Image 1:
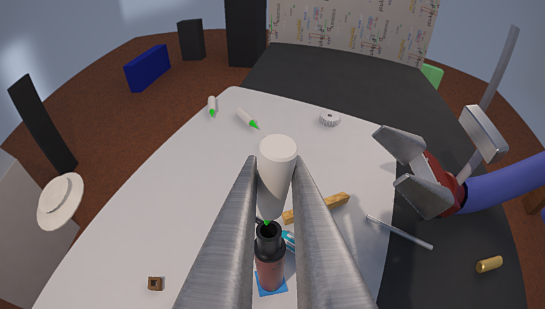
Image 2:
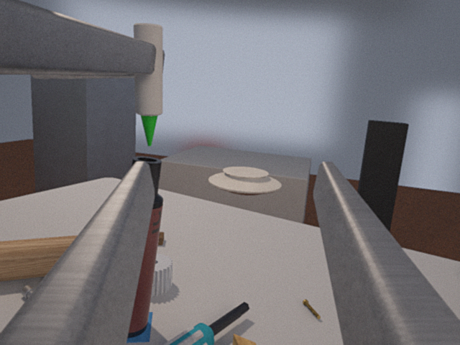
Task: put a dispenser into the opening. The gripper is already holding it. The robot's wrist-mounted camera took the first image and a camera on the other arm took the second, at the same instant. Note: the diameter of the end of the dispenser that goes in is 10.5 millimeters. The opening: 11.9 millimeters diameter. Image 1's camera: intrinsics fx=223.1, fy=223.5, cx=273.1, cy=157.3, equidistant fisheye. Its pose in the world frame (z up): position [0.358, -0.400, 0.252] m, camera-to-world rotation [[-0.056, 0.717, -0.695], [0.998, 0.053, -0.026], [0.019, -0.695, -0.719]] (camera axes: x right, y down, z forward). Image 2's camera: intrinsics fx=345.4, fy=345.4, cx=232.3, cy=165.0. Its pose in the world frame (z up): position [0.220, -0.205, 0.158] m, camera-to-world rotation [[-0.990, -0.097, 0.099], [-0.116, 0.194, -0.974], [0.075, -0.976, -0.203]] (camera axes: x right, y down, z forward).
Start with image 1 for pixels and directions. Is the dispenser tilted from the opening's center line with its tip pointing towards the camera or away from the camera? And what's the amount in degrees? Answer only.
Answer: 6° away
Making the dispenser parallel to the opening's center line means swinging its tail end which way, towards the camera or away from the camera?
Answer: Away
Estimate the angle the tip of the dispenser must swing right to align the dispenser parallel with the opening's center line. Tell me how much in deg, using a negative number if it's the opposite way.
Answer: 5
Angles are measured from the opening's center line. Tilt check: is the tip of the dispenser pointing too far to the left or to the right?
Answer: left
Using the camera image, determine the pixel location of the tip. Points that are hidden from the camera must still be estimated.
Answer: [266, 224]
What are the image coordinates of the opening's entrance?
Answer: [268, 230]
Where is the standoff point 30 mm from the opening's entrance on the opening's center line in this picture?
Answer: [267, 203]
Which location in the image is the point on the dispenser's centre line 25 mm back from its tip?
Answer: [269, 203]
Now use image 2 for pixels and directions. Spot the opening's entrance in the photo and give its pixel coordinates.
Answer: [147, 159]
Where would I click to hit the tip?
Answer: [149, 145]
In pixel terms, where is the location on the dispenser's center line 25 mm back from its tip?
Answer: [149, 104]
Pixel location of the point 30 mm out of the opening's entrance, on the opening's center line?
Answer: [153, 110]
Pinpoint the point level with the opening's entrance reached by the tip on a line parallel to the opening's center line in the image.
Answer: [147, 159]
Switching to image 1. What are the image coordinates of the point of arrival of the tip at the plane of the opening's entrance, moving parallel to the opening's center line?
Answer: [266, 230]
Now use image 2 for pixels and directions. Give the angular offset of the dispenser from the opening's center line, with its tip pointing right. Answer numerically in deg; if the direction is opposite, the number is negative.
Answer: 7
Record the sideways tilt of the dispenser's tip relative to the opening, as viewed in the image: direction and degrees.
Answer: Right, 7°
